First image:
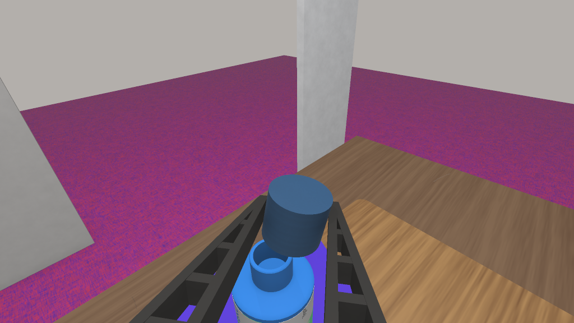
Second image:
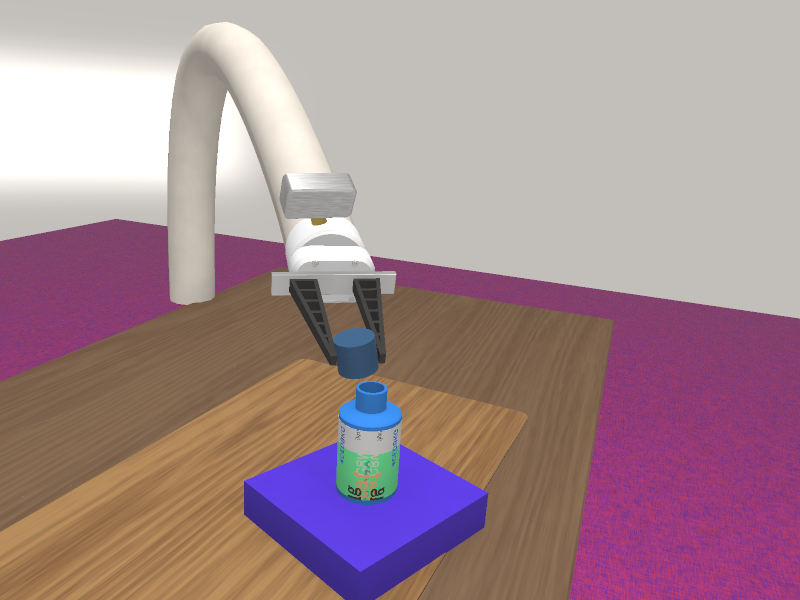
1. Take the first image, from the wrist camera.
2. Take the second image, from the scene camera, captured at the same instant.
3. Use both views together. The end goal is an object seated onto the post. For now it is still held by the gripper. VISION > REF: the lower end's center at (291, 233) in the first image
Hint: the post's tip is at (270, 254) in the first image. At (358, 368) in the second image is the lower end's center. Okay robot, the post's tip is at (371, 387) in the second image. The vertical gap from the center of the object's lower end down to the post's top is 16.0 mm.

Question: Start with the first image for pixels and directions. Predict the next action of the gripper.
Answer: Swing the object's tail end 11 degrees left, pivoting on its lower end. Shift the object 11.1 mm left and 1.5 mm away from the camera. Then guide it straight on.
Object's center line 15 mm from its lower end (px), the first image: (296, 210)
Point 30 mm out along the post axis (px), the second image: (373, 349)
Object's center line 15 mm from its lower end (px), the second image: (355, 350)
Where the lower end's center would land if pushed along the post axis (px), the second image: (357, 388)
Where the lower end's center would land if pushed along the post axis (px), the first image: (291, 254)
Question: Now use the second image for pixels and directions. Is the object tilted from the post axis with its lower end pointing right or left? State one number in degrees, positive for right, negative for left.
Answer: 9
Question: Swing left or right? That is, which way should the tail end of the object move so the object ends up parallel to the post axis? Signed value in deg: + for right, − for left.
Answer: 9
